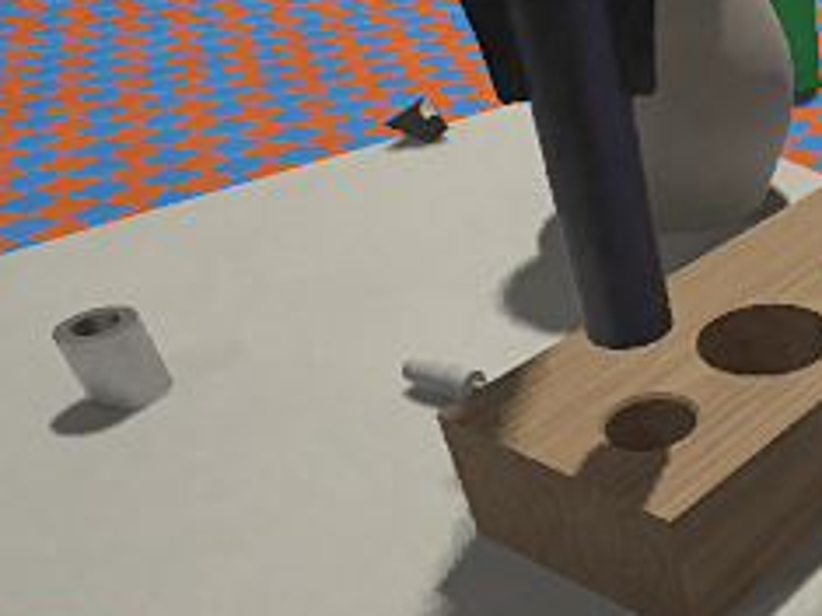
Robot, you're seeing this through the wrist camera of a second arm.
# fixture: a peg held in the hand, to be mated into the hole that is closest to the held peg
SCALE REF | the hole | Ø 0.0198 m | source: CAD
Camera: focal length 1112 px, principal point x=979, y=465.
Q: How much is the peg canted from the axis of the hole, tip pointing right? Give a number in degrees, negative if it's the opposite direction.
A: 0

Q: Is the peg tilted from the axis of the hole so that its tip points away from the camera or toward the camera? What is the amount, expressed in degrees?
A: 0°
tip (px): x=629, y=326
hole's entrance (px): x=649, y=420
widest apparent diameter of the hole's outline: 94 px
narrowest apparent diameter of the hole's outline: 51 px
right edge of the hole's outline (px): x=695, y=412
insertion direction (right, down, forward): [-0.01, 0.78, 0.62]
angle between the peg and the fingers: 11°
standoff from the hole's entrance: 23.9 mm
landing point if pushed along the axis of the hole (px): x=649, y=421
